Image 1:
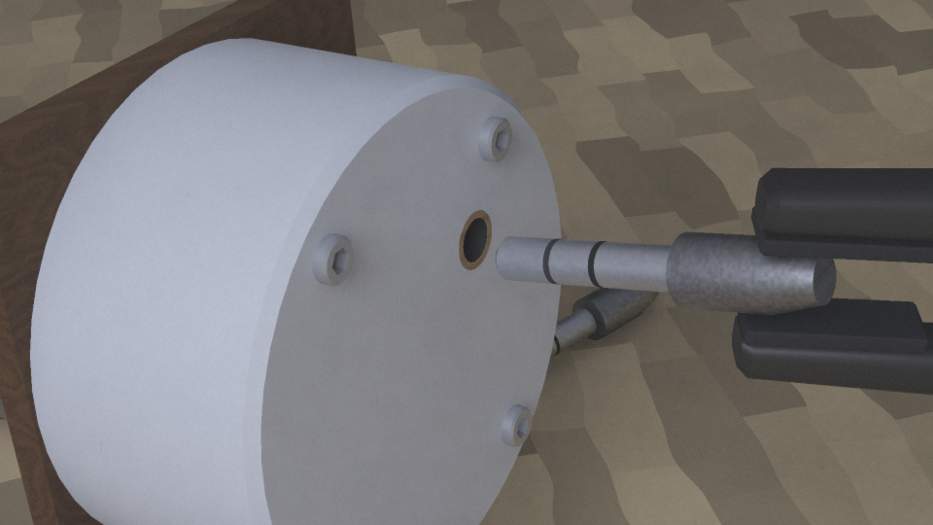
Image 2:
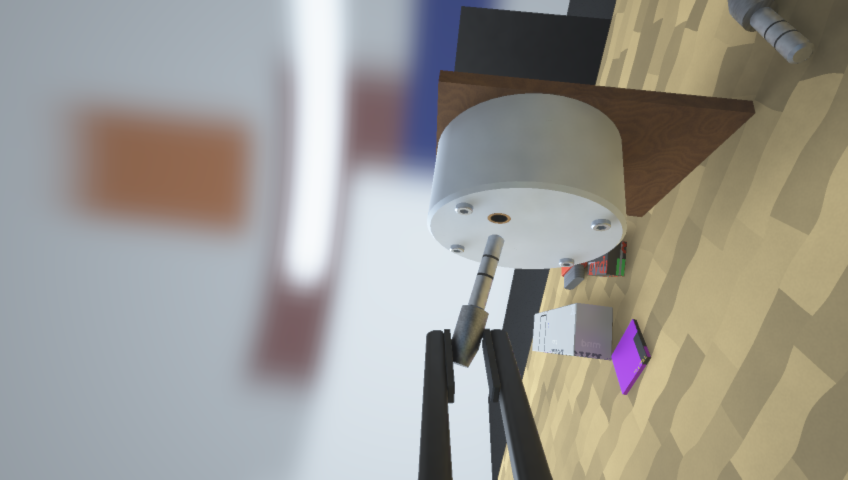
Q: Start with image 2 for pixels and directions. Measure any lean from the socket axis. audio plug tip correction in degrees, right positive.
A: -11.1
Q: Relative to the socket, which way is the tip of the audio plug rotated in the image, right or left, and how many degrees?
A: Right, 11.1 degrees
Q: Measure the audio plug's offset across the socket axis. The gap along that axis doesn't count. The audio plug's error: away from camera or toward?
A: Away from the camera.
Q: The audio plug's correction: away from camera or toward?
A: Toward the camera.
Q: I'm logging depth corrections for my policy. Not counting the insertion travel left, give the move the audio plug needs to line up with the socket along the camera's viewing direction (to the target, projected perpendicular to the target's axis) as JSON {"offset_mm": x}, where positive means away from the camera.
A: {"offset_mm": -2.7}
